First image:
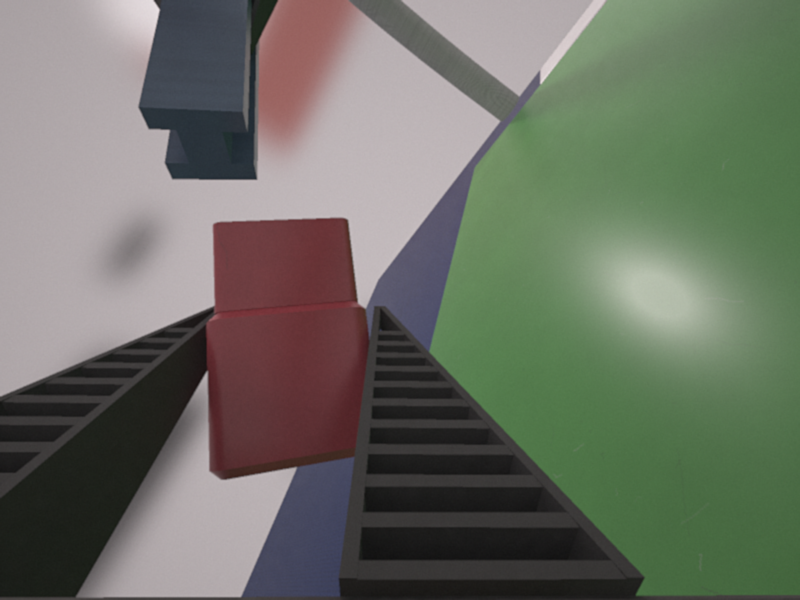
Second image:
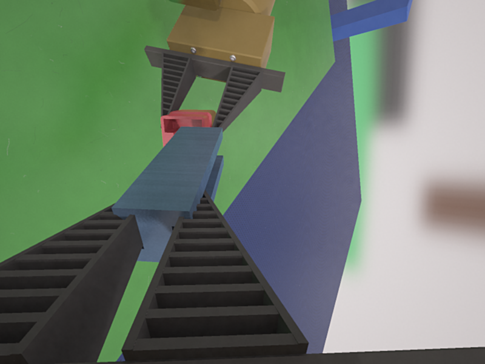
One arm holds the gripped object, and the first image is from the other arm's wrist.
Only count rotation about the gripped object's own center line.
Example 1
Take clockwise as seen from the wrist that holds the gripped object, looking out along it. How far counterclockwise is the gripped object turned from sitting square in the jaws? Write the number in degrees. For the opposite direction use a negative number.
1
